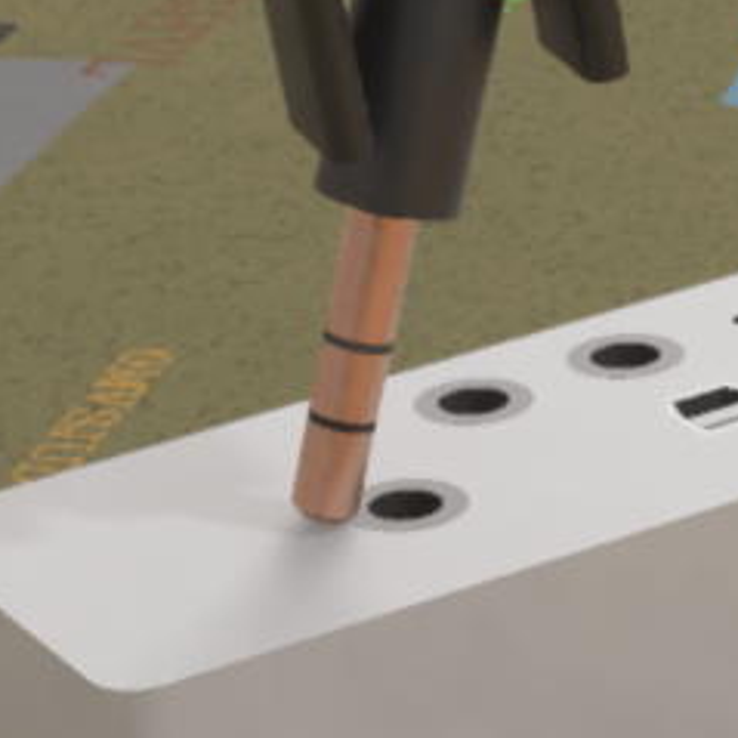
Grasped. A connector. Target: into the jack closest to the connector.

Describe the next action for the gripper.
Tilt the connector's upper end 15.7 degrees left and 6.6 degrees to the near side, pivoting on its tip. Move the connector 7.7 mm right and 2.6 mm to the far side. Then guide it straight in.
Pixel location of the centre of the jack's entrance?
(405, 505)
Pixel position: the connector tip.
(322, 515)
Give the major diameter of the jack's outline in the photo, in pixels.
77
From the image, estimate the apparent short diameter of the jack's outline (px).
32
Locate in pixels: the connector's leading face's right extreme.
(346, 520)
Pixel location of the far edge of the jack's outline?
(403, 489)
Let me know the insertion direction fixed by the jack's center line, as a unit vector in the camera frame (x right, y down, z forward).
[0.08, 0.89, 0.44]
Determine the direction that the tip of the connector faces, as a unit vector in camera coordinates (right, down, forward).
[-0.19, 0.93, 0.32]
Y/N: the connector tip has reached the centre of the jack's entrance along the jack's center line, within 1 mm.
Yes
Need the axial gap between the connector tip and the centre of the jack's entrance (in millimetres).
0.8
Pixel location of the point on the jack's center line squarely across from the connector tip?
(404, 497)
